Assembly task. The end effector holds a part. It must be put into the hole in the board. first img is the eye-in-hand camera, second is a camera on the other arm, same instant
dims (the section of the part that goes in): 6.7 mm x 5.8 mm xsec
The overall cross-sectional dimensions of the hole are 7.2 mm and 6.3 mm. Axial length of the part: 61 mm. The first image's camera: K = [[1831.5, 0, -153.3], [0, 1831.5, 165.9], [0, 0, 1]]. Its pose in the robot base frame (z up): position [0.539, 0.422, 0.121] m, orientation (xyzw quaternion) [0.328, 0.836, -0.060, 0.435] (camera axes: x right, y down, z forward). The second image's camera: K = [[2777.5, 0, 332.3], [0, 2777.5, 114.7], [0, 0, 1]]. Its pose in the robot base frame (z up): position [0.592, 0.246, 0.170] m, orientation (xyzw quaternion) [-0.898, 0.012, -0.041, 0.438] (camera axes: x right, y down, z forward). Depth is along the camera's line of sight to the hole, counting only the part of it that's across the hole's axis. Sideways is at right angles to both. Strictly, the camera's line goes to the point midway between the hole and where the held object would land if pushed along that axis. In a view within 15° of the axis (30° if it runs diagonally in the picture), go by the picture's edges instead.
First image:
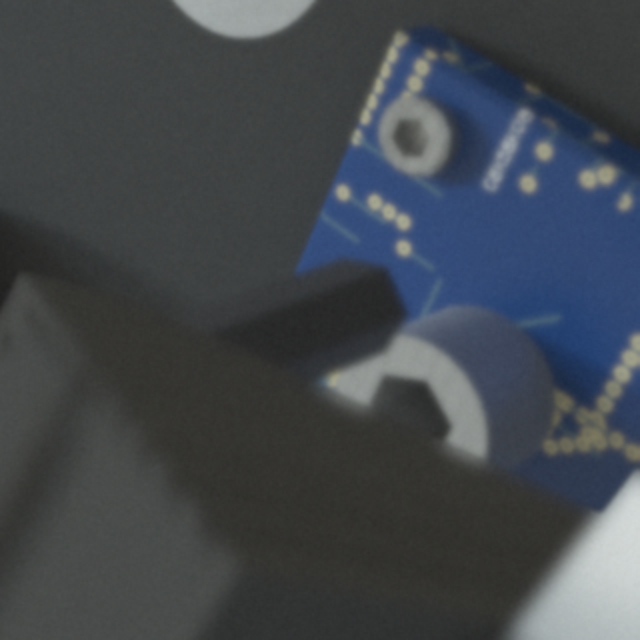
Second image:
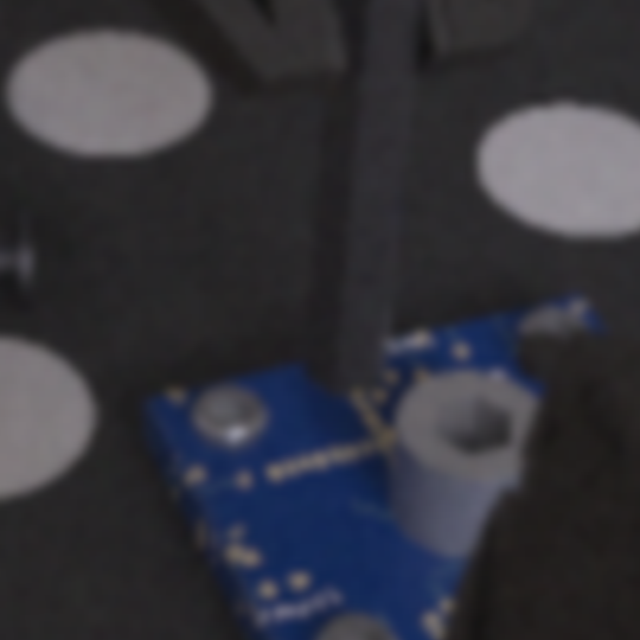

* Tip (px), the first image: (368, 303)
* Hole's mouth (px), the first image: (408, 419)
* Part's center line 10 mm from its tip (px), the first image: (271, 341)
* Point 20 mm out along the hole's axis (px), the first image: (228, 503)
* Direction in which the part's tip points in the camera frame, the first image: [0.77, -0.19, 0.61]
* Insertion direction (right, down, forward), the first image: [0.77, -0.19, 0.61]
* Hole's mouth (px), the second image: (473, 424)
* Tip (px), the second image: (343, 372)
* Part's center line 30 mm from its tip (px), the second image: (372, 57)
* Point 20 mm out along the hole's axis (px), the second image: (498, 235)
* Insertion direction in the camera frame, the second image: [-0.06, 0.79, 0.61]
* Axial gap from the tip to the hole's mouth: 11 mm
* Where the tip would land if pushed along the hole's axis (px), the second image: (334, 473)
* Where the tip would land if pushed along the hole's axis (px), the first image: (463, 266)
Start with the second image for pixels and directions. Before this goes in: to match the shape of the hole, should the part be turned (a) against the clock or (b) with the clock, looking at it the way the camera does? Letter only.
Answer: a
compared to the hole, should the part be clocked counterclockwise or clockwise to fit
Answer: counterclockwise
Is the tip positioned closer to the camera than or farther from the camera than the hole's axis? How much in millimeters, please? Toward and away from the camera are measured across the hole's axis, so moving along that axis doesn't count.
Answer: Closer, 7 mm
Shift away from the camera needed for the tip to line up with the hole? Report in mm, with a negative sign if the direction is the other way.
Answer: +7
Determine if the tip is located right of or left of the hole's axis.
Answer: Left
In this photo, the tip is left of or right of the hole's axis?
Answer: Left
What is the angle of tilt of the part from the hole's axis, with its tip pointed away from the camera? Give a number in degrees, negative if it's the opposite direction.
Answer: 0
